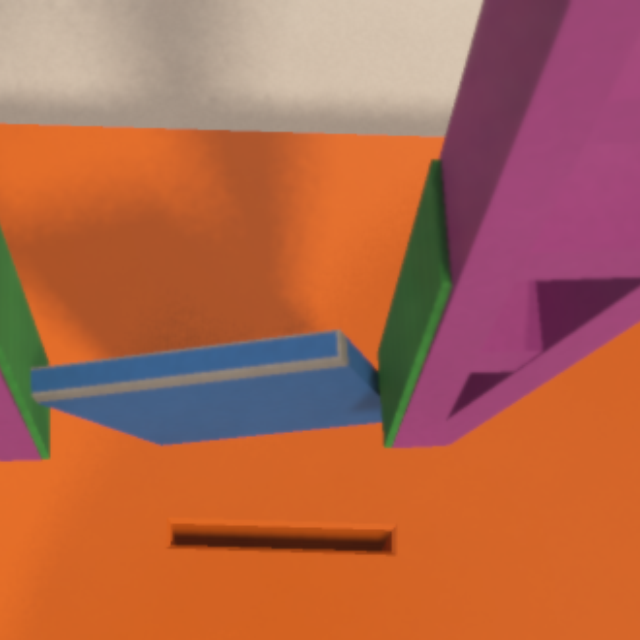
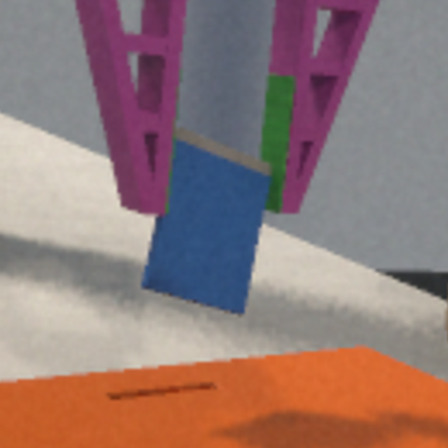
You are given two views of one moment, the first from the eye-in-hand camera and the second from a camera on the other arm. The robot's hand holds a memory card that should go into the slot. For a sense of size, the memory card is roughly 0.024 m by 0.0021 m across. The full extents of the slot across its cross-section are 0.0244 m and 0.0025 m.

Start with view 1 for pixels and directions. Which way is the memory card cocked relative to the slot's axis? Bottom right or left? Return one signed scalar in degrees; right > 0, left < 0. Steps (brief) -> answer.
Bottom at (279, 422)
30 mm back along its center line: (182, 369)
If it were straight, that would be at (295, 273)
The difference has a component of 99.9 px left
At about 13.8 px/mm, that's 99.9 / 13.8 = 7.2 mm
Its top leans asin(7.2 / 30) = 14° that way, so its bottom points right
=> 14
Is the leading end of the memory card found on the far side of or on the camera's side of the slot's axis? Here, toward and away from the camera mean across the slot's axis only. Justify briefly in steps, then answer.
View 1: bottom at (279, 422), slot at (281, 536)
View 2: bottom at (194, 302), slot at (165, 390)
Let g be the gap along the axis, d the offset away from view 1's camera, and s the offset to the right in view 1
s ≈ -1.6 mm
In view 1 it looks 10.8 mm out along the axis: 0.27 g + 0.96 d + 0.02 s = 10.8
In view 2 it looks 17.3 mm out along the axis: 0.95 g - 0.29 d - 0.13 s = 17.3
Solving: g = 19.7 mm, d = 5.7 mm
=> Far side
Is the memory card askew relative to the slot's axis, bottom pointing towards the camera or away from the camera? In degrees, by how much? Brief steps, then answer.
Bottom at (279, 422)
30 mm back along its center line: (182, 369)
If it were straight, that would be at (295, 273)
The difference has a component of 96.5 px towards the camera
At about 12.77 px/mm, that's 96.5 / 12.77 = 7.6 mm
Its top leans asin(7.6 / 30) = 15° that way, so its bottom points away from the camera
=> Away, 15°
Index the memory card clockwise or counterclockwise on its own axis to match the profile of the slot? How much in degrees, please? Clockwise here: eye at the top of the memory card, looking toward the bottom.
Clockwise, 4°
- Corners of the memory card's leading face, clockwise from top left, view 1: (160, 424), (403, 398), (404, 420), (162, 446)
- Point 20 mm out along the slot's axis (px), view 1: (289, 479)
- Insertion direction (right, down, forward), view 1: [-0.01, 0.23, 0.97]
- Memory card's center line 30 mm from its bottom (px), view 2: (224, 156)
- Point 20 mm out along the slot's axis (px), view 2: (174, 293)
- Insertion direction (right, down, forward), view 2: [-0.11, 0.99, 0.13]
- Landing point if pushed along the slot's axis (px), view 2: (184, 399)
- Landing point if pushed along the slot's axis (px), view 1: (272, 486)
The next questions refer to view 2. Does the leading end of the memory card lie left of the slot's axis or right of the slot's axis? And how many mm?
Right, 3.9 mm
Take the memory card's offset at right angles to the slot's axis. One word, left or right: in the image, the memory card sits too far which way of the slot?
right
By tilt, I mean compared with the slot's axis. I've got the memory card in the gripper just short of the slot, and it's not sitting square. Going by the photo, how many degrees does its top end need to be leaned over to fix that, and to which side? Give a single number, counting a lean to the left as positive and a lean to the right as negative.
6°
